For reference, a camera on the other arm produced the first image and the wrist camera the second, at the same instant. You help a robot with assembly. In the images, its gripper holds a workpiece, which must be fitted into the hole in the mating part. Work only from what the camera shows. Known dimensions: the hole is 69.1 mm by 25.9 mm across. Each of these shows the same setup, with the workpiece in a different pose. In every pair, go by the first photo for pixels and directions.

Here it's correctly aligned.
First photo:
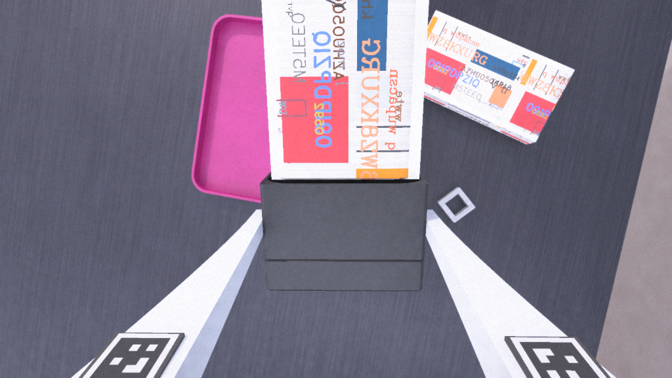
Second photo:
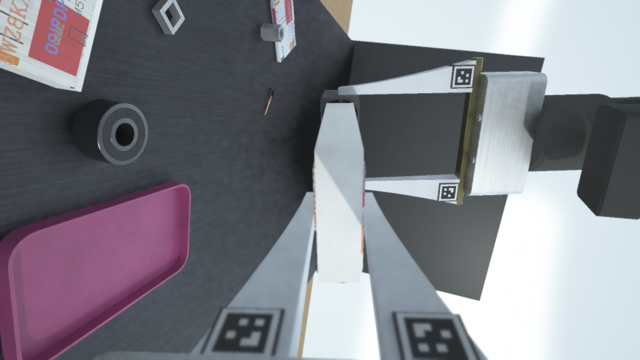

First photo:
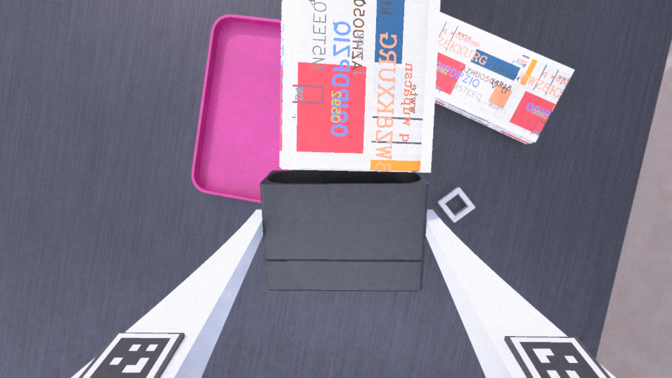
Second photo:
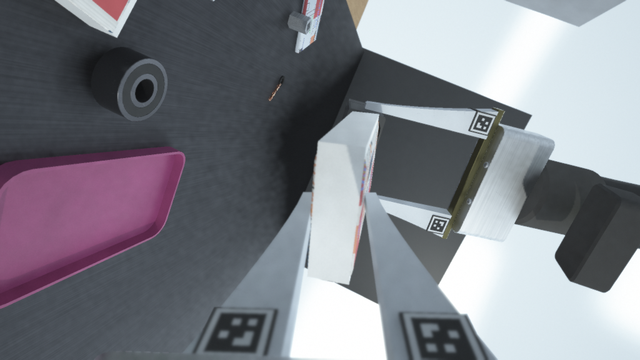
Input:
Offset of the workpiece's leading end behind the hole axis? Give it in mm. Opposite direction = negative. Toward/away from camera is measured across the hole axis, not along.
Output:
-4
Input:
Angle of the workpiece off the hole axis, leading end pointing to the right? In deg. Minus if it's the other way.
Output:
-1.8
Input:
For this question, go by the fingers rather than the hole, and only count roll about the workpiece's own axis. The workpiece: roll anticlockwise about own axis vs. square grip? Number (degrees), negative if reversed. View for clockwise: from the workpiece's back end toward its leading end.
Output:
-5.7
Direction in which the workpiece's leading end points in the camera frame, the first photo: [-0.03, 0.99, 0.10]

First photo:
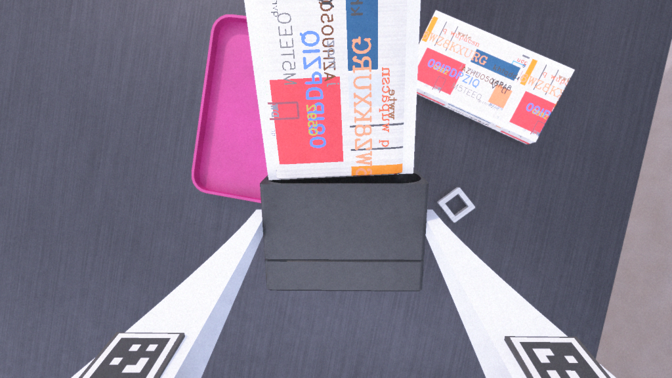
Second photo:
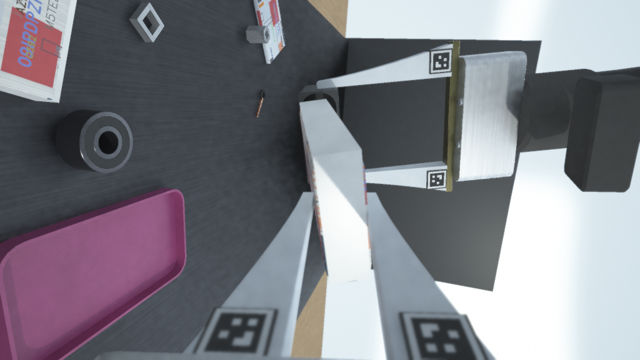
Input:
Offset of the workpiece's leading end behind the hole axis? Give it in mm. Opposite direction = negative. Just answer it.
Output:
3
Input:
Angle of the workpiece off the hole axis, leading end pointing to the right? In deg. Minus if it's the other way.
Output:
2.2
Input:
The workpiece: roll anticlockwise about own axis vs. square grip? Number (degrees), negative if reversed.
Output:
5.4
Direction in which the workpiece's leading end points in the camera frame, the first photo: [0.05, 0.91, 0.40]

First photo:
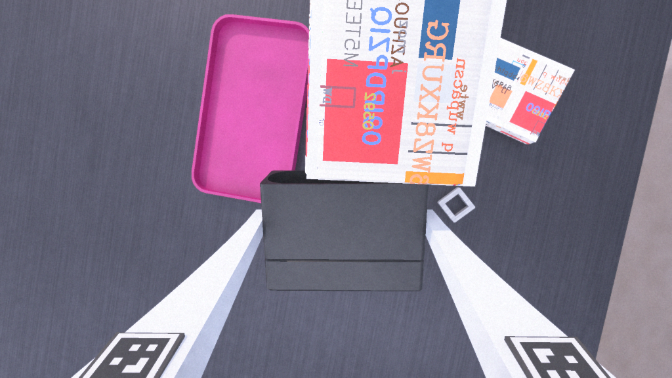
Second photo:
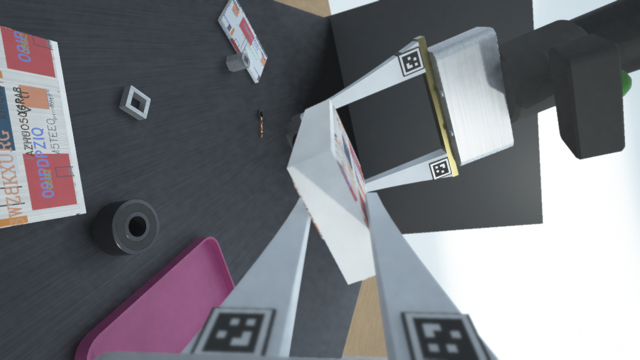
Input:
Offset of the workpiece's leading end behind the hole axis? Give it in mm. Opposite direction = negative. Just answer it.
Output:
-18
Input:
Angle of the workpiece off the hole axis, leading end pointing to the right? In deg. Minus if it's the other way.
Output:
-3.5
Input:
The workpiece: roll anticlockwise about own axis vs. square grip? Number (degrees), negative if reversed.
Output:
23.3
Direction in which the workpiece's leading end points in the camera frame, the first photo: [-0.05, 0.96, 0.28]

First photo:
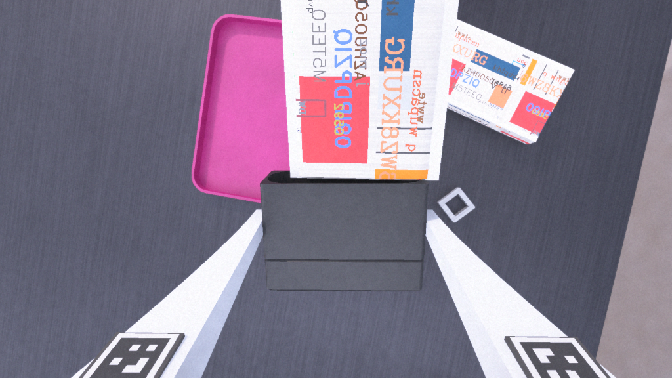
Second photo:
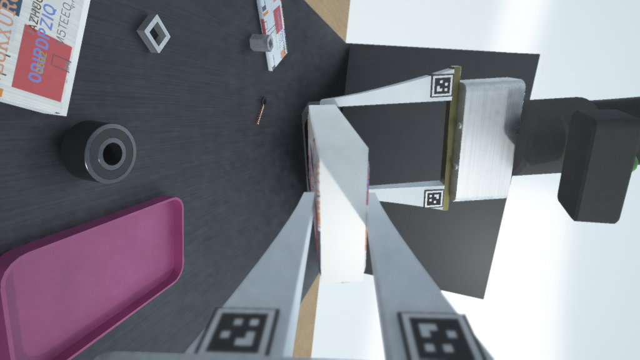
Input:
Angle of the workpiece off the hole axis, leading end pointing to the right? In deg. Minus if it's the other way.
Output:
-0.6
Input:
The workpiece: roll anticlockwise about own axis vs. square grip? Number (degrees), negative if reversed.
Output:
-0.5
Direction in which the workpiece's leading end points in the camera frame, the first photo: [0.00, 0.93, 0.38]
